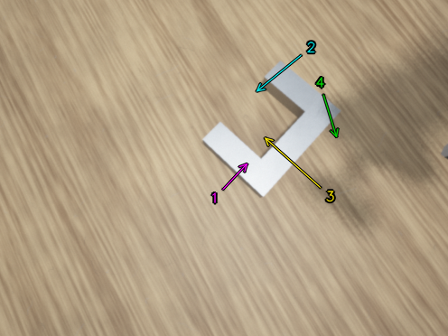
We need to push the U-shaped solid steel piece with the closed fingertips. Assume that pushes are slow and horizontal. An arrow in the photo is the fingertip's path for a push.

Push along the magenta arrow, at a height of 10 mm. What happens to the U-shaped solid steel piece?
It slides along with almost no turn.
